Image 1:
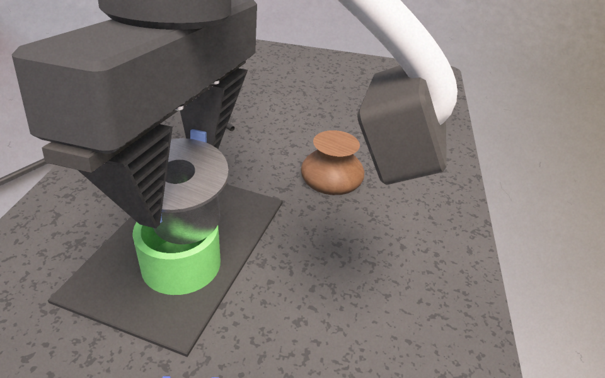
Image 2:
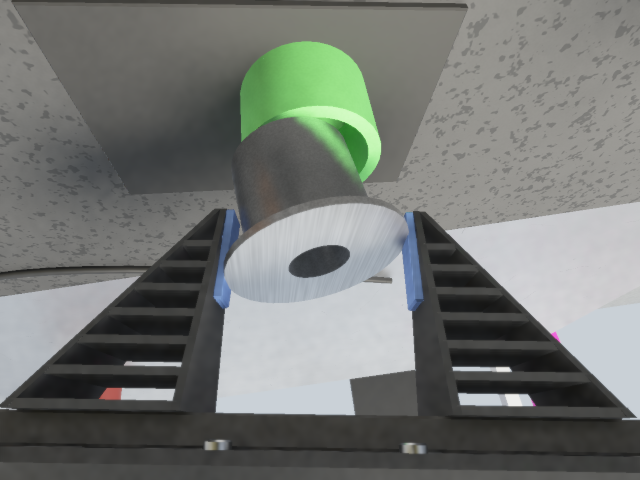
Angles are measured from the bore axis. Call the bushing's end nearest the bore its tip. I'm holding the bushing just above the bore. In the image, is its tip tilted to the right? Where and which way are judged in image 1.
Yes
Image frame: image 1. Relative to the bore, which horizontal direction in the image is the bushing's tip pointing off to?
Right
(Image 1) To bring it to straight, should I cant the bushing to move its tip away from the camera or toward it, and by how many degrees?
Tip toward the camera, 8°
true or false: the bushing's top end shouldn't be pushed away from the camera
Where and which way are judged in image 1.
false
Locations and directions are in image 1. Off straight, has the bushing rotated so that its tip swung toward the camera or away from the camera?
Away from the camera
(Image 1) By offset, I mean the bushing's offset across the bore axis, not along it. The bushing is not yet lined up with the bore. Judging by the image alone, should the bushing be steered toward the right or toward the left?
Toward the left
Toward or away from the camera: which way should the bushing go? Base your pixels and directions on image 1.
Toward the camera
